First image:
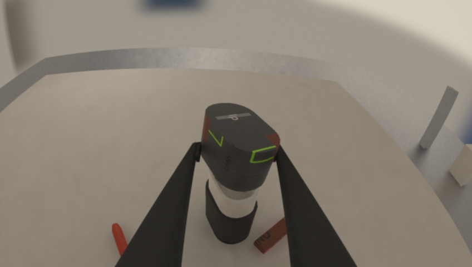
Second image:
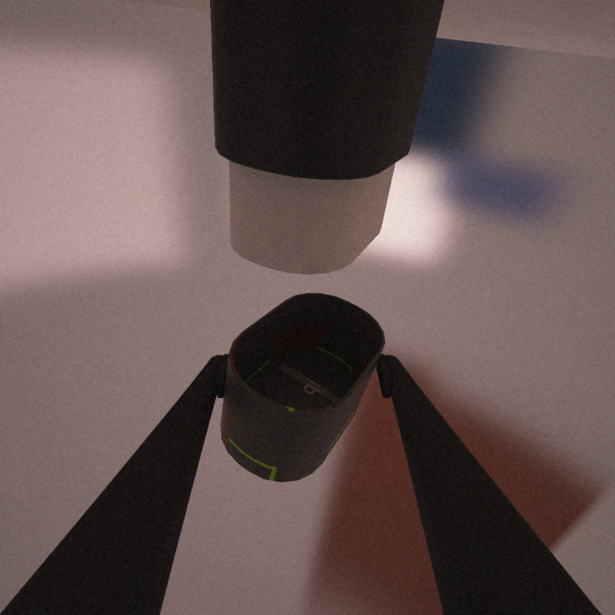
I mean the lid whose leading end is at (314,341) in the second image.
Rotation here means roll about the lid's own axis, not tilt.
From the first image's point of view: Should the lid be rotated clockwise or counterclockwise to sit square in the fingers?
clockwise

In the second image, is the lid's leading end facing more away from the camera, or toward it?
toward

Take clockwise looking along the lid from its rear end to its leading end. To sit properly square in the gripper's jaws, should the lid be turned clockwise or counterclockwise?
clockwise

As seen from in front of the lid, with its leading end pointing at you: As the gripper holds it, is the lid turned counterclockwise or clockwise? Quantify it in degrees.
31 deg clockwise
